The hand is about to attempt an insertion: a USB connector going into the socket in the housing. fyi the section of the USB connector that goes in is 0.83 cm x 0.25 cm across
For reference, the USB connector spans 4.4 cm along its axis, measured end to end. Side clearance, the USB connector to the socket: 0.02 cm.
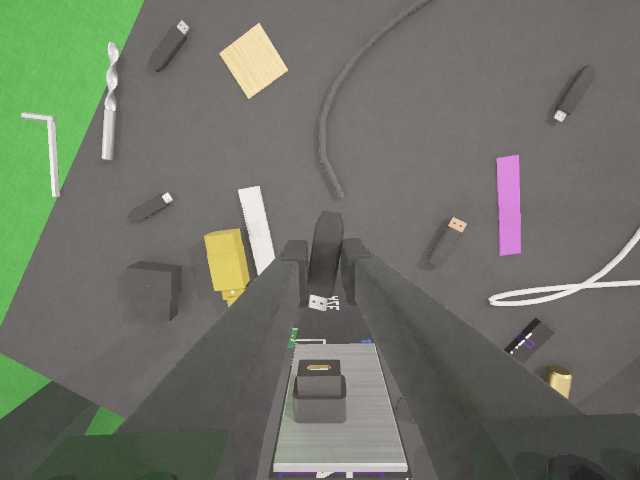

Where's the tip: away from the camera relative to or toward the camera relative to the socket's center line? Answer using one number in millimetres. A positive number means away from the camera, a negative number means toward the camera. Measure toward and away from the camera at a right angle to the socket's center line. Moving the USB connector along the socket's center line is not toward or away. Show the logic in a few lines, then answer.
Tip at (317, 308), socket at (319, 367)
Gap along the axis ≈ 11.9 mm
Pushed straight in, it lands at (318, 332)
Its miss has a component of 34.7 px away from the camera
Scale that way ≈ 1.33 px/mm
Offset = 34.7 / 1.33 = 26.1 mm
Final answer: 26.1
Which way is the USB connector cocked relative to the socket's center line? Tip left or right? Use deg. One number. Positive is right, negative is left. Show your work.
Tip at (317, 308)
30 mm back along its center line: (327, 244)
If it were straight, that would be at (315, 243)
The difference has a component of 12.1 px right
At about 2.32 px/mm, that's 12.1 / 2.32 = 5.2 mm
Its rear end leans asin(5.2 / 30) = 10° that way, so its tip points left
Final answer: -10
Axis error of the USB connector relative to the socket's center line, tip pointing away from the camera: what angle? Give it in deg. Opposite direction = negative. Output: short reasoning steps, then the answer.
Tip at (317, 308)
30 mm back along its center line: (327, 244)
If it were straight, that would be at (315, 243)
The difference has a component of 0.1 px away from the camera
At about 0.52 px/mm, that's 0.1 / 0.52 = 0.2 mm
Its rear end leans asin(0.2 / 30) = 0° that way
Final answer: 0
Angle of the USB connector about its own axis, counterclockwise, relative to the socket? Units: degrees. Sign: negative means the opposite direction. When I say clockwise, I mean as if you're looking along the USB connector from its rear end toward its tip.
-13
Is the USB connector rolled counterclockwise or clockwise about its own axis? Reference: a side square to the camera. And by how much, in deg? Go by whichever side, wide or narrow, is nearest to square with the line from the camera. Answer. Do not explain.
Clockwise, 11 deg
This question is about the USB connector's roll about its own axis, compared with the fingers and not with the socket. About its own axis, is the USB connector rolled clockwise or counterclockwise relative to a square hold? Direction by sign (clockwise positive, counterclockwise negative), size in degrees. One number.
16
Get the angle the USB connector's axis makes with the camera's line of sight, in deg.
66 deg
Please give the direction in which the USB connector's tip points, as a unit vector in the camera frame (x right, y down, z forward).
[-0.15, 0.97, 0.20]
